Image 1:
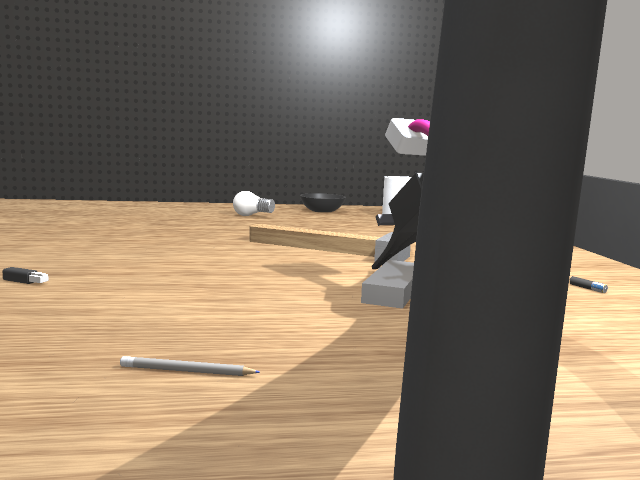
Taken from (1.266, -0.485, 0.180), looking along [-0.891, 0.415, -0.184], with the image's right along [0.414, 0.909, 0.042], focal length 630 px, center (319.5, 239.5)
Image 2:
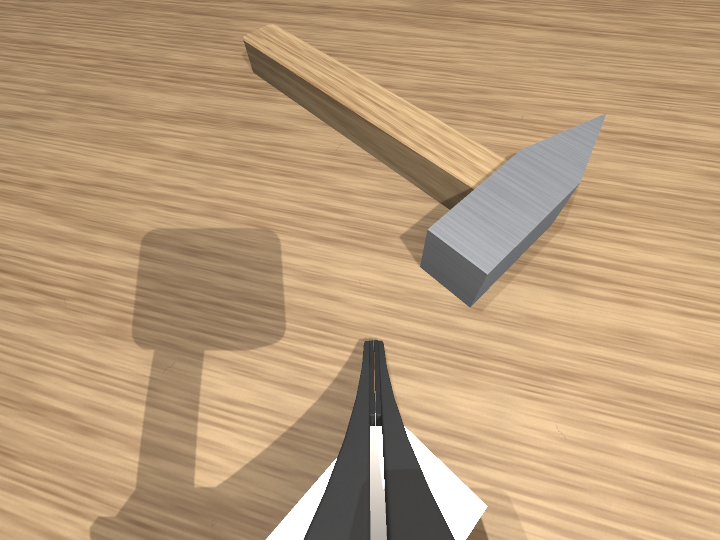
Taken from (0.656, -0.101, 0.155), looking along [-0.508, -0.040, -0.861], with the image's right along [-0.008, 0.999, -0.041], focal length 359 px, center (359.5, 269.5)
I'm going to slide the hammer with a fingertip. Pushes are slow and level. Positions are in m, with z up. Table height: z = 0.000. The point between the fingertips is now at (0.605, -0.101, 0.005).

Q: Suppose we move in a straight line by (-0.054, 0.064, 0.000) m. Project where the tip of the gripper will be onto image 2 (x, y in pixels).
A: (499, 239)

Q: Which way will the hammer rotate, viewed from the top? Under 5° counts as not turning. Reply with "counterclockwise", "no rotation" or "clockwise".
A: counterclockwise
